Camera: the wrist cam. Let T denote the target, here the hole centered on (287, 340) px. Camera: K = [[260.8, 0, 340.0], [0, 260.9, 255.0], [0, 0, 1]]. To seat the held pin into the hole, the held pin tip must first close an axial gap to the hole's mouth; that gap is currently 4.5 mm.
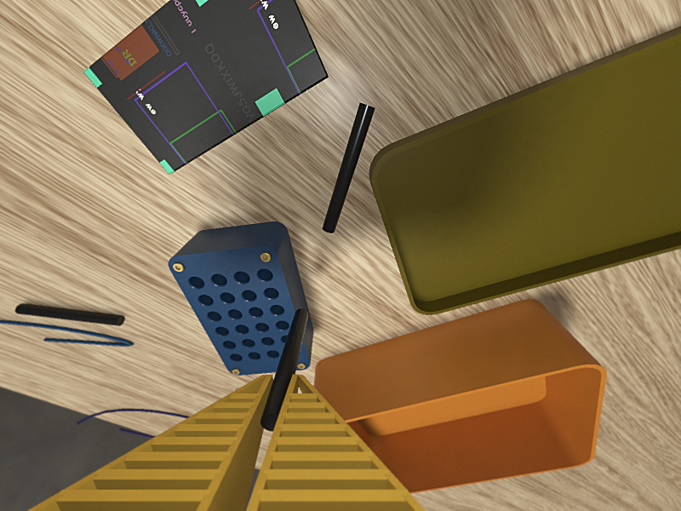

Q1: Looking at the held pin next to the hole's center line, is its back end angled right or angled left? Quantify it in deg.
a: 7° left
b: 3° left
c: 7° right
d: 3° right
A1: b
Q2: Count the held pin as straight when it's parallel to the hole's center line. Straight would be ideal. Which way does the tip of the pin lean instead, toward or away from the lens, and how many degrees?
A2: Away from the lens, 13°
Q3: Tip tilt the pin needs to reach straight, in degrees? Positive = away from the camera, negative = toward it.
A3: -13°
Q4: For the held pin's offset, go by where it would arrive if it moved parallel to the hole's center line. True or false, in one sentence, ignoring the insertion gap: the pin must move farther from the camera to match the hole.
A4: True, it must move farther from the camera.
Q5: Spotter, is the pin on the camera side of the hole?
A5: Yes
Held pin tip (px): [301, 314]
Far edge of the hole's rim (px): [286, 344]
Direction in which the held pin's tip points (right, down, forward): [0.00, -0.31, 0.95]
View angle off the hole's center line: 50°
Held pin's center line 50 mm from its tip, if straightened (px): [283, 418]
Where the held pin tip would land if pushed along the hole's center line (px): [302, 308]
